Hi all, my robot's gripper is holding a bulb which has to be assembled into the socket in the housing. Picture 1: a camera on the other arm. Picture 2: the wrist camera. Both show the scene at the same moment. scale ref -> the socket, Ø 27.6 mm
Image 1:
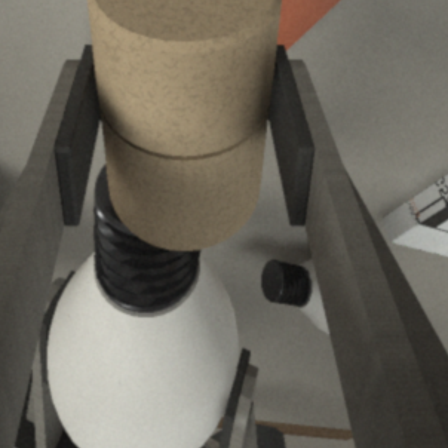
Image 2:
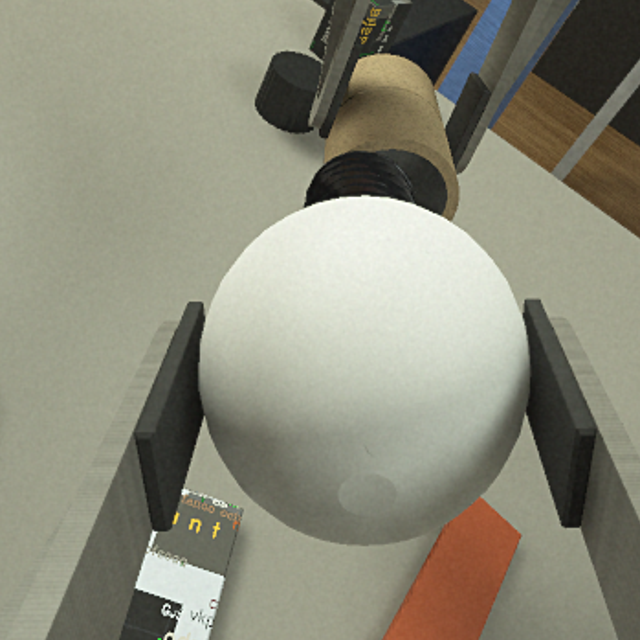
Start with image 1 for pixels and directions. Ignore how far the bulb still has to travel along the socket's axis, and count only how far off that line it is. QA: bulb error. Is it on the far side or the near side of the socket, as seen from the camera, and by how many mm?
Far side, 0.8 mm

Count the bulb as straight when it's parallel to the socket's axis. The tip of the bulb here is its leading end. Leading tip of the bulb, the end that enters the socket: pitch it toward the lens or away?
Toward the lens

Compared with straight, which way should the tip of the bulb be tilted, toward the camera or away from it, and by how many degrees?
Toward the camera, 7.8°

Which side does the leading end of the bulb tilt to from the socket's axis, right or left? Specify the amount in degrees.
Right, 3.5 degrees

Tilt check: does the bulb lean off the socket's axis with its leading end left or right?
Right

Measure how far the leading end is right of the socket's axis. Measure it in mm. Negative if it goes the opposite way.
-7.7

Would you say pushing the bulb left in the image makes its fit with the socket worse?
Yes
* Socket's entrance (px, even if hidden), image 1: (184,174)
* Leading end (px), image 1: (150,183)
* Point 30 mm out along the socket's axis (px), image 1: (184,250)
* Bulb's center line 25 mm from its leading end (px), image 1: (147,259)
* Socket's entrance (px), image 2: (390,198)
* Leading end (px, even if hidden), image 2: (360,198)
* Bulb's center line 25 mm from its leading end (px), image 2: (361,253)
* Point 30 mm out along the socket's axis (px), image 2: (398,282)
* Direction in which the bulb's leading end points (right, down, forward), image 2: [-0.01, -0.38, 0.93]
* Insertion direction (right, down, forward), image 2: [-0.01, -0.51, 0.86]
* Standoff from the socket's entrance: 3.6 mm
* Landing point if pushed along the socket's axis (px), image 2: (360,190)
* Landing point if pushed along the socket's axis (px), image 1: (149,172)
